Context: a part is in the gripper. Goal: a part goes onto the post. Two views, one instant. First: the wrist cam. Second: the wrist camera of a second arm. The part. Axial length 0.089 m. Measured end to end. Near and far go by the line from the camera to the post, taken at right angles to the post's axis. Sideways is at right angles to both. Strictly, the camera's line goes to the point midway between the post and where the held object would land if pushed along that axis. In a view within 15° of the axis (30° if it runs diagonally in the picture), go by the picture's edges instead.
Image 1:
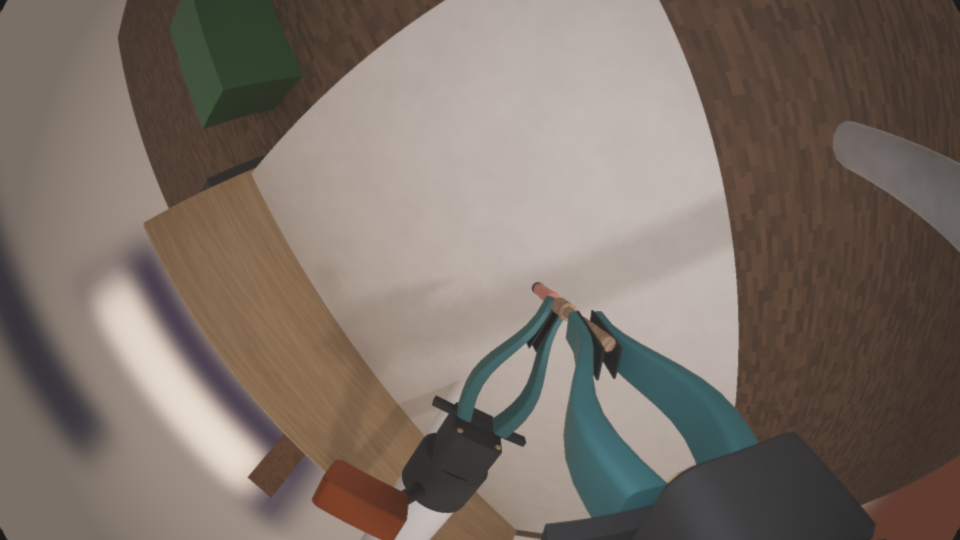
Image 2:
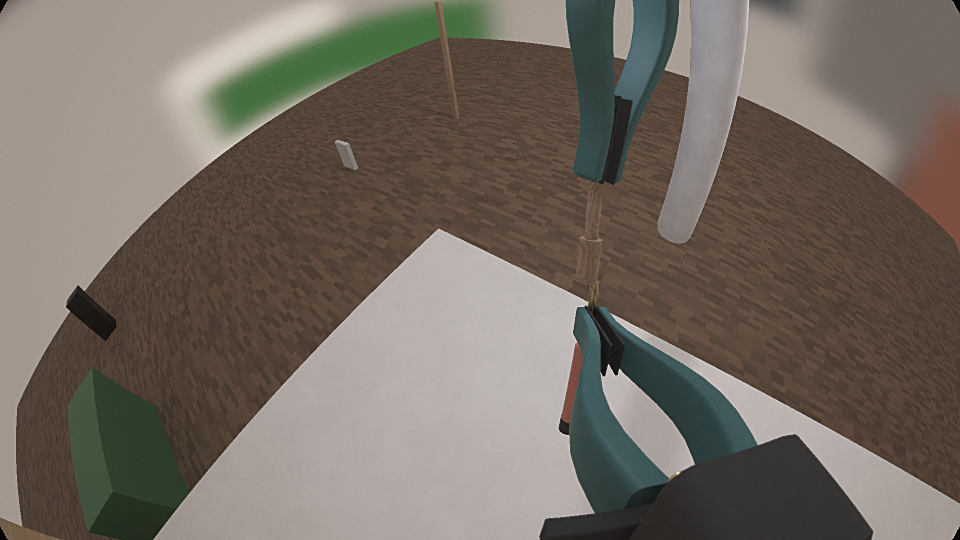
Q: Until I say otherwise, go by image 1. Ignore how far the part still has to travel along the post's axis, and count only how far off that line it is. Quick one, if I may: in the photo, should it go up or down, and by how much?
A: Down, 3.0 mm
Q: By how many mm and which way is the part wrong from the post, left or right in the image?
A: 4.5 mm left
